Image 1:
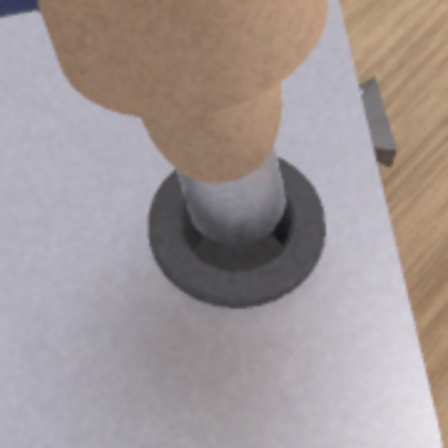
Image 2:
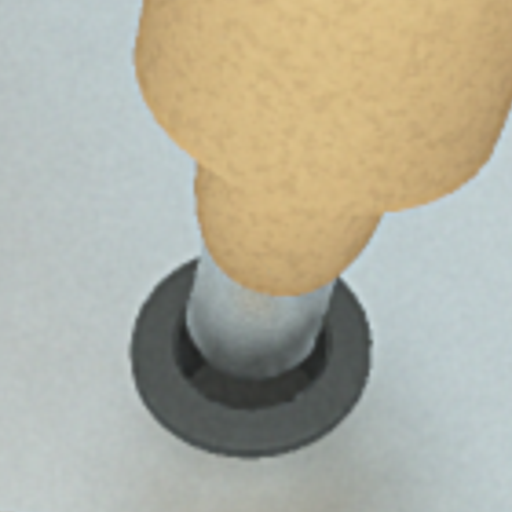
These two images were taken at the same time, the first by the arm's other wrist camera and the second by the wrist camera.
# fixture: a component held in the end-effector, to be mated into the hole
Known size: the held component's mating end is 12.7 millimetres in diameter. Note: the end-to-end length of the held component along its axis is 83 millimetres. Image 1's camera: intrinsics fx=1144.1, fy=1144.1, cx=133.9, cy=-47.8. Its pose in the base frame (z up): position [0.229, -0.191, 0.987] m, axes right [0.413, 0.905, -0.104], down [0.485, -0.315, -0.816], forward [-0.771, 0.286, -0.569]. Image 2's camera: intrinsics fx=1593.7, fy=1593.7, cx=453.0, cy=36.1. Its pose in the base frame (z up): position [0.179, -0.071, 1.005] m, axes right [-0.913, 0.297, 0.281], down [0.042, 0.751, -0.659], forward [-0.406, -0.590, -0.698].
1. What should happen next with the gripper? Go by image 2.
Swing the component's rear end 9 deg to the left and 6 deg nearer to the camera, pivoting on its leading end. Then push it straight in.
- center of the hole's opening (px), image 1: (235, 219)
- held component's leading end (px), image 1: (240, 217)
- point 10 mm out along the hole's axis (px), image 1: (232, 175)
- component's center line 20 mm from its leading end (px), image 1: (213, 110)
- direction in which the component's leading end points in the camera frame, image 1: [0.22, 0.78, 0.59]
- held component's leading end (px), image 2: (247, 339)
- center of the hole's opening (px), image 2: (252, 340)
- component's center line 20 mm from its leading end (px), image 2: (287, 197)
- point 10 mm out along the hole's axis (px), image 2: (255, 280)
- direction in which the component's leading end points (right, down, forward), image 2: [-0.26, 0.75, 0.61]
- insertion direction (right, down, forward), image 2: [-0.12, 0.69, 0.71]
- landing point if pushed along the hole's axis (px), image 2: (247, 345)
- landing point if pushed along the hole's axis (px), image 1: (240, 221)
